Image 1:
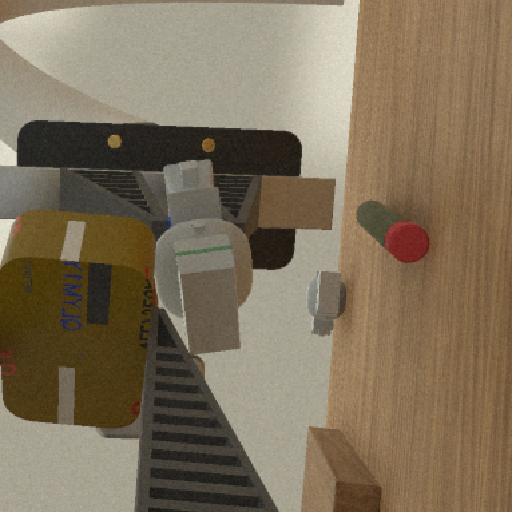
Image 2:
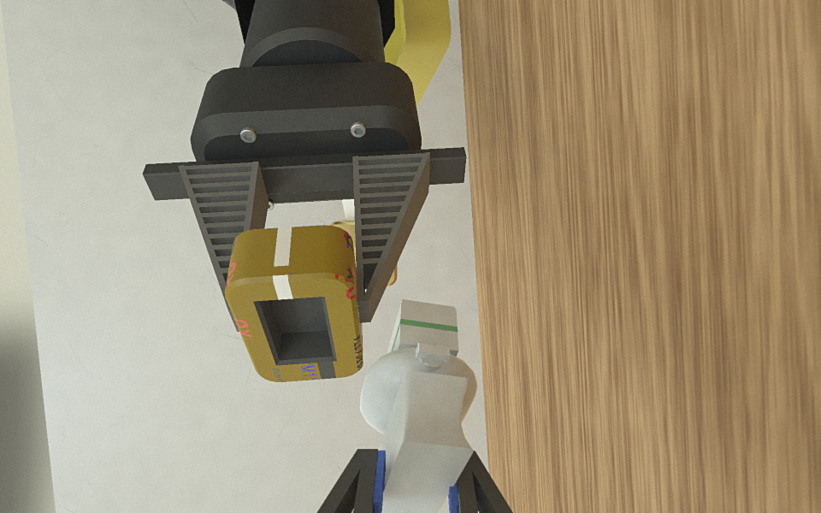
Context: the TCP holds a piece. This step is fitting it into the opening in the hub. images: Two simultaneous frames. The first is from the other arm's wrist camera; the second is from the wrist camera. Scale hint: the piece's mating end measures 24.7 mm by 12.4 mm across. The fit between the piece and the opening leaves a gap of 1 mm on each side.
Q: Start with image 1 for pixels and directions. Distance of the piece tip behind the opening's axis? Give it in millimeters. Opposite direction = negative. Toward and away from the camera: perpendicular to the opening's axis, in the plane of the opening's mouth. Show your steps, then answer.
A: Leading end at [211, 312], opening at [79, 302]
Gap along the axis ≈ 6.9 mm
Pushed straight in, it lands at [211, 333]
Its miss has a component of 22.0 px away from the viewer
Scale that way ≈ 3.38 px/mm
Offset = 22.0 / 3.38 = 6.5 mm
So: 6.5

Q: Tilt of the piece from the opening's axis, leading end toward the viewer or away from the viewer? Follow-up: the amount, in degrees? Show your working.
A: Leading end at [211, 312]
30 mm back along its center line: [196, 240]
If it were straight, that would be at [210, 233]
The difference has a component of 7.8 px away from the viewer
At about 3.16 px/mm, that's 7.8 / 3.16 = 2.5 mm
Its rear end leans asin(2.5 / 30) = 5° that way, so its leading end points toward the viewer
So: 5° toward

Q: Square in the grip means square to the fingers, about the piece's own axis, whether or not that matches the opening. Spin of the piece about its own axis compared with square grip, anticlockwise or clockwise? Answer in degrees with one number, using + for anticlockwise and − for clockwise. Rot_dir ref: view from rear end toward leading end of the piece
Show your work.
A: Across its leading end, its midline runs from [185, 316] to [237, 309]
Square in the fingers, that would run from [185, 312] to [236, 313]
So it's rolled about 11° clockwise
So: -11

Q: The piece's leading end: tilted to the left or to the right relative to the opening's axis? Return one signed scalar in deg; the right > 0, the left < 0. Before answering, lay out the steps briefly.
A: Leading end at [211, 312]
30 mm back along its center line: [196, 240]
If it were straight, that would be at [210, 233]
The difference has a component of 12.3 px to the left
At about 3.95 px/mm, that's 12.3 / 3.95 = 3.1 mm
Its rear end leans asin(3.1 / 30) = 6° that way, so its leading end points to the right
So: 6

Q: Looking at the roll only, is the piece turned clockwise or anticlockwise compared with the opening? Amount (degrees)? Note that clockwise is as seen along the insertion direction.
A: 11° clockwise
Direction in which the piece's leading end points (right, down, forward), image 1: [0.04, 0.58, -0.81]
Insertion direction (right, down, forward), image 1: [-0.06, 0.64, -0.76]
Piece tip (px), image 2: [417, 335]
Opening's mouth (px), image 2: [298, 333]
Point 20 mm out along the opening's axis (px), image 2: [294, 407]
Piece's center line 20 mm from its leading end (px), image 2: [417, 410]
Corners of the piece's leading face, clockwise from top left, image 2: [402, 299], [454, 306], [431, 366], [385, 360]
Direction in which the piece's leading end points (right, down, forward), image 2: [0.02, -0.69, 0.73]
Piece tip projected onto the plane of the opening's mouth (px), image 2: [414, 311]

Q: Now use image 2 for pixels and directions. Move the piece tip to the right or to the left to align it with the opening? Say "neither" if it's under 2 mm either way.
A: Left

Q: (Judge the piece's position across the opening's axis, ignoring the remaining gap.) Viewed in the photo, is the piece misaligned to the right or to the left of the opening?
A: Right

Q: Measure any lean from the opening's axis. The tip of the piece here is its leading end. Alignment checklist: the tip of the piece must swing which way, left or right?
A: left
